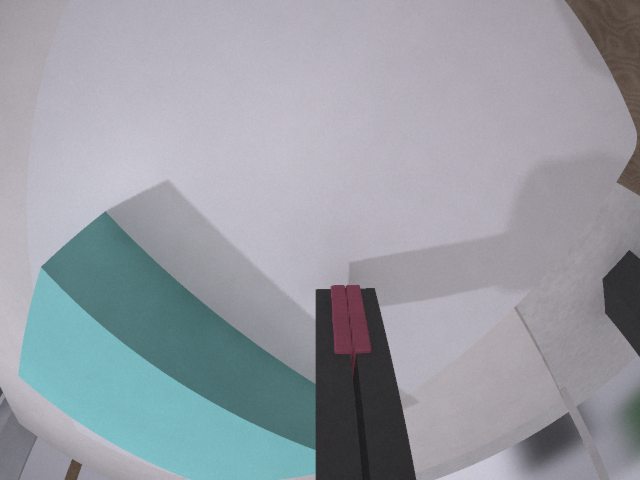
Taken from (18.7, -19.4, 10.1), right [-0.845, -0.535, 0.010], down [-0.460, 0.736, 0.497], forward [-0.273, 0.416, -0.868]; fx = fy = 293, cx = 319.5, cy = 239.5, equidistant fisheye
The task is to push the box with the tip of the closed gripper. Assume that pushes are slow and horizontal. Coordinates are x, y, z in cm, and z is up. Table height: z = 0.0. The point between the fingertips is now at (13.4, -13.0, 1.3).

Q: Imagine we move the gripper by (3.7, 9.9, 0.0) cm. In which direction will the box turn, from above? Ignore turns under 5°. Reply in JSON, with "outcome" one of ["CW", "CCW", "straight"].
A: {"outcome": "straight"}

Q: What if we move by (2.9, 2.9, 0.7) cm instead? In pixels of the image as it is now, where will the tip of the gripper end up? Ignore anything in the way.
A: (247, 336)

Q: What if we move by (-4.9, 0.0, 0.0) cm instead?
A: (424, 344)

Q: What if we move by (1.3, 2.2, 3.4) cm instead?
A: (285, 396)

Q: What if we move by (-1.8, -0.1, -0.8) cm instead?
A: (376, 310)
